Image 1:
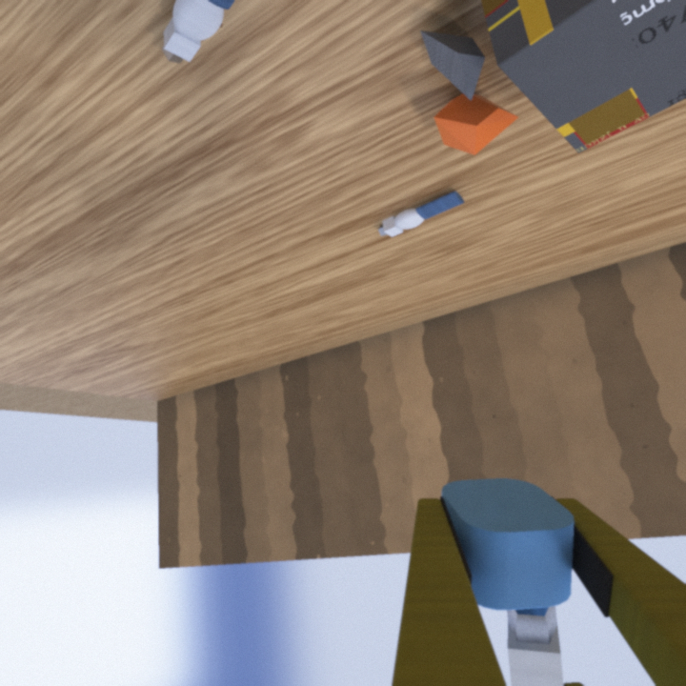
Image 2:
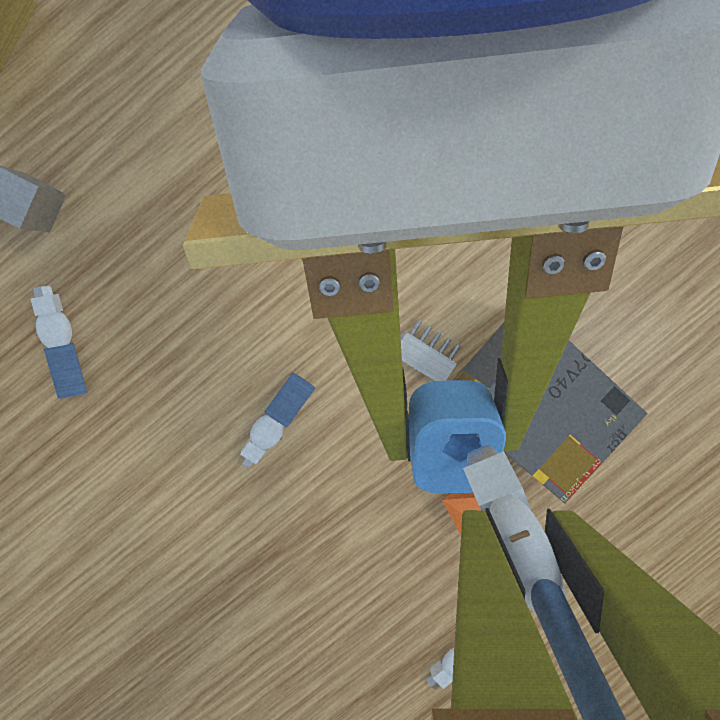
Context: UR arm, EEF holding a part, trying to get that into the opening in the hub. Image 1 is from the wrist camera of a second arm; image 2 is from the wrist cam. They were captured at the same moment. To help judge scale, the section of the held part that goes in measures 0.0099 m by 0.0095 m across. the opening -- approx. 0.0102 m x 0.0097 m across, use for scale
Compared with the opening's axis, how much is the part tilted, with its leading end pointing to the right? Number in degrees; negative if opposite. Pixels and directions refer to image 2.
-7
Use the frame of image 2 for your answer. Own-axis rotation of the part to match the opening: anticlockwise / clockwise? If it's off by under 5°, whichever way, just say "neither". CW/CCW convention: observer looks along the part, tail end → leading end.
Clockwise
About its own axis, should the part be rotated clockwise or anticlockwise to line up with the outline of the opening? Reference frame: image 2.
Clockwise
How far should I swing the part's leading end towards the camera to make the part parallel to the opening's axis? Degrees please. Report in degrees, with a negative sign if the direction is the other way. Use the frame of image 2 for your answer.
-5
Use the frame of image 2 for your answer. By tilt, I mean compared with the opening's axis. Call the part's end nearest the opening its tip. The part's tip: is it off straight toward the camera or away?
Toward, by 5°.
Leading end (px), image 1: [530, 603]
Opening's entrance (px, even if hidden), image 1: [512, 583]
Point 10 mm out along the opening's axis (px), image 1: [511, 628]
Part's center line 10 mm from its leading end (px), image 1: [534, 645]
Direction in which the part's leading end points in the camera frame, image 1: [-0.14, -0.97, -0.17]
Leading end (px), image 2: [481, 457]
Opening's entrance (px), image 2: [463, 447]
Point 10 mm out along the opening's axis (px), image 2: [470, 476]
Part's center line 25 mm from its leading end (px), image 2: [522, 544]
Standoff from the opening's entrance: 4.3 mm
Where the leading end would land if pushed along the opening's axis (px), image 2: [477, 445]
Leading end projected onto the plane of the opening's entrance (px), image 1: [530, 584]
